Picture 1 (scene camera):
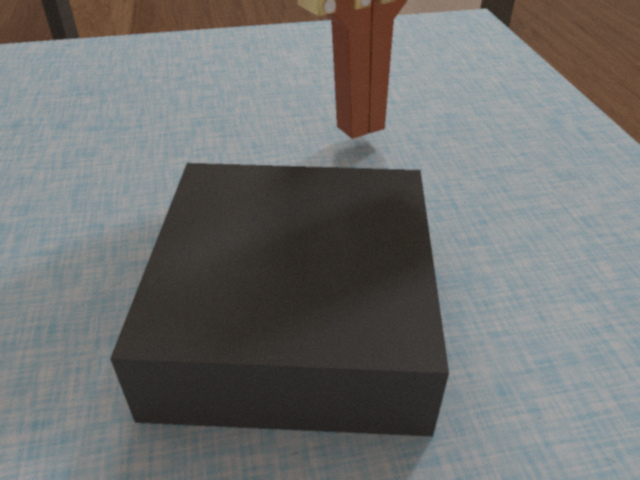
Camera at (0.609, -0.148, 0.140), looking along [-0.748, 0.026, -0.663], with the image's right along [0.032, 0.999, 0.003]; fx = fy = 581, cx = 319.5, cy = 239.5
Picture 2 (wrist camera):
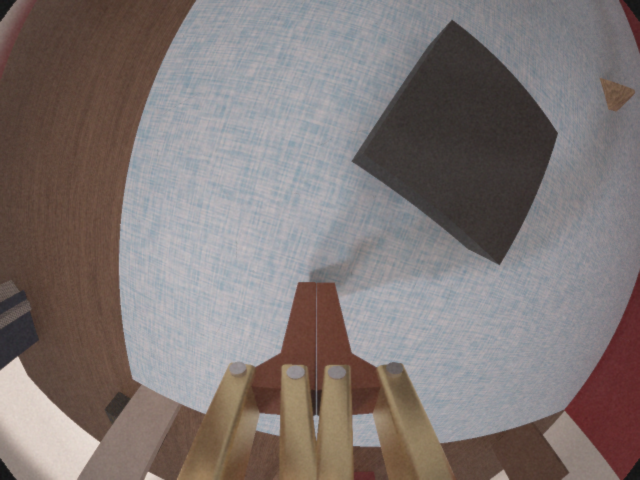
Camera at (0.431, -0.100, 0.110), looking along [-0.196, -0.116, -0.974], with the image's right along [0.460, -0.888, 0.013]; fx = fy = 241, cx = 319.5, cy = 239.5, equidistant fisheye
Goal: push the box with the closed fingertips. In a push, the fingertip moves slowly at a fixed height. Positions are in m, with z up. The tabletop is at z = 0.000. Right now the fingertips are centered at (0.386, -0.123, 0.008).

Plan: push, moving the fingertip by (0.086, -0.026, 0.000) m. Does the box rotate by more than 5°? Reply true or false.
false
